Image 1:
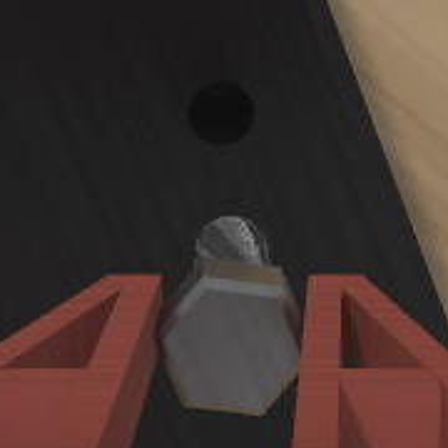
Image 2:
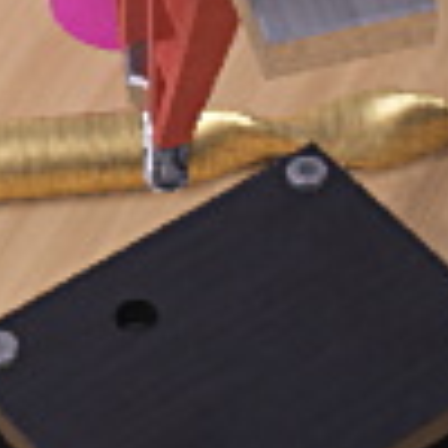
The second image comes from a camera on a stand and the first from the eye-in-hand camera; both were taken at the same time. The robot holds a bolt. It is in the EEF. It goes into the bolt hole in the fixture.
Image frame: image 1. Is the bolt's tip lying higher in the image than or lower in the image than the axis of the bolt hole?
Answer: lower
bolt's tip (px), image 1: (231, 249)
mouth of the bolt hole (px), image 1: (221, 113)
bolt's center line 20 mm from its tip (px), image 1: (232, 336)
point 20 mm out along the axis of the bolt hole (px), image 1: (229, 169)
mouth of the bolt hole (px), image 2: (136, 316)
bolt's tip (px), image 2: (166, 176)
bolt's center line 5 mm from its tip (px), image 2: (165, 151)
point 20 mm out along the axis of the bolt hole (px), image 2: (132, 218)
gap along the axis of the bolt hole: 26.7 mm
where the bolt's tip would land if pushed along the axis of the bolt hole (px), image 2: (170, 309)
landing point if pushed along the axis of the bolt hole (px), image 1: (219, 162)
